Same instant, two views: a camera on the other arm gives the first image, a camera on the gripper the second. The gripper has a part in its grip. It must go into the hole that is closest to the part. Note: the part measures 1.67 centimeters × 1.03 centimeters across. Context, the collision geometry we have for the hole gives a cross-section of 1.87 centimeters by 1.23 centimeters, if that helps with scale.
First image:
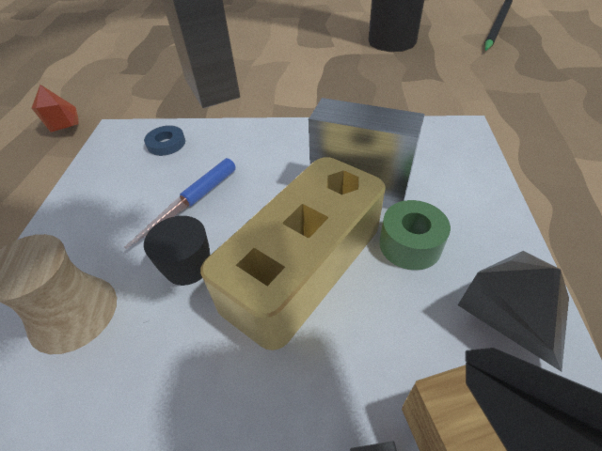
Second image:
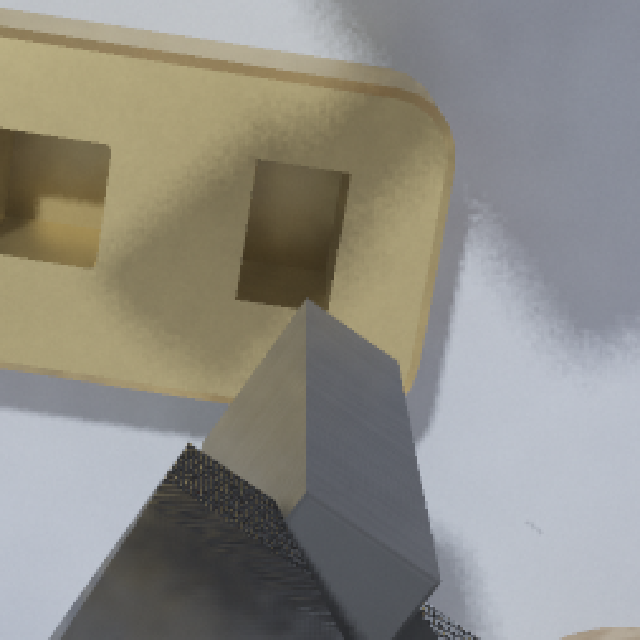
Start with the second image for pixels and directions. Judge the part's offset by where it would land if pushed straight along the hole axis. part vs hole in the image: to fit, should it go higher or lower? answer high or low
high

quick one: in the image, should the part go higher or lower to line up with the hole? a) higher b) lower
a

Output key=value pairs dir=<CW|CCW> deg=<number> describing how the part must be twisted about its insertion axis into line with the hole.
dir=CCW deg=26

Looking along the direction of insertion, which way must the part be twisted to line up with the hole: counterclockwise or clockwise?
counterclockwise

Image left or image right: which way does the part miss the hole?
Image right

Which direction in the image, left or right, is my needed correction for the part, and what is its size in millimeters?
Left, 1.2 mm
